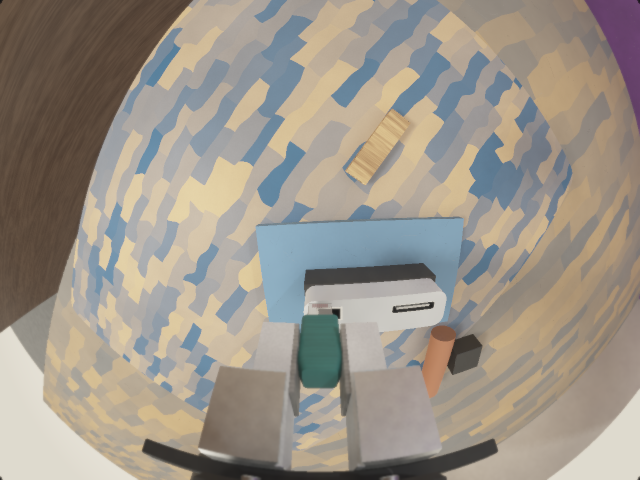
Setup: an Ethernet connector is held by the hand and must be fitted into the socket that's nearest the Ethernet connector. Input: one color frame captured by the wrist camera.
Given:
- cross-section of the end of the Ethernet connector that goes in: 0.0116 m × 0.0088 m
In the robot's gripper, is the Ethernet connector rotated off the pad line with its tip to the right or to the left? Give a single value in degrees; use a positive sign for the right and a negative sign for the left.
0.0
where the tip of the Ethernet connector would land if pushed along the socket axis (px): [319, 304]
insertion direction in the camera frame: [0.00, -0.29, 0.96]
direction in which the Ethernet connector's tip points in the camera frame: [0.00, -0.29, 0.96]
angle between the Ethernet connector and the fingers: 12.9 degrees
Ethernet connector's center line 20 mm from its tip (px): [319, 332]
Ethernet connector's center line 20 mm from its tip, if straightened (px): [319, 332]
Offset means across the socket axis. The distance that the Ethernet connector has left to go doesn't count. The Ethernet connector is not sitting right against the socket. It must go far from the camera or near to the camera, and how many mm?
Far from the camera, by 6 mm.
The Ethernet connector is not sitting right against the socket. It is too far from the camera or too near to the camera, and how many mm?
Too near to the camera, by 6 mm.
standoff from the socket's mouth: 4 mm
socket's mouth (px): [329, 314]
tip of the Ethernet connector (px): [319, 308]
